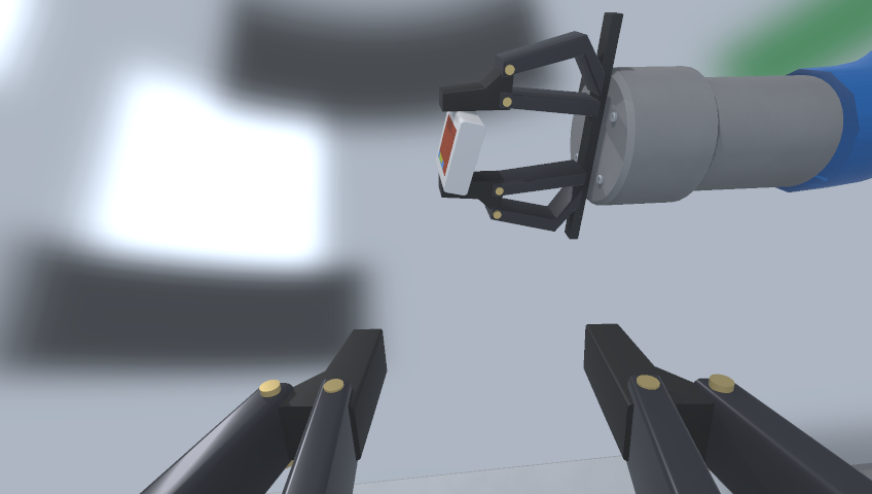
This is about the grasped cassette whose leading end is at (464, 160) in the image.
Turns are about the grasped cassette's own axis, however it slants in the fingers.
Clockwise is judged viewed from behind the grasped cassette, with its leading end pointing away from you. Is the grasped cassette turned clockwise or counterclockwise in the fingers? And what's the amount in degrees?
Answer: 13 deg counterclockwise

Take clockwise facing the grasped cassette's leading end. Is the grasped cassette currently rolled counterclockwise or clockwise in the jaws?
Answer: Clockwise

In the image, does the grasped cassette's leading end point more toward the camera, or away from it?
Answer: Toward
